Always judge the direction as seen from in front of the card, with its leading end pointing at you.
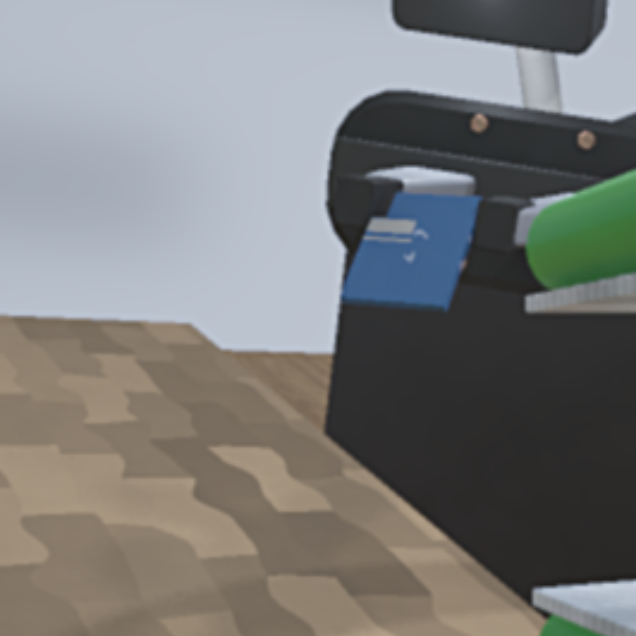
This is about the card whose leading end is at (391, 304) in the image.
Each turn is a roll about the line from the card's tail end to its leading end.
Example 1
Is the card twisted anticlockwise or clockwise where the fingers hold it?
anticlockwise

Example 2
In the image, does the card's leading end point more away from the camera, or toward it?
toward

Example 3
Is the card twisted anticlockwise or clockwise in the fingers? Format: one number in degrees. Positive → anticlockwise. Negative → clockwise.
9
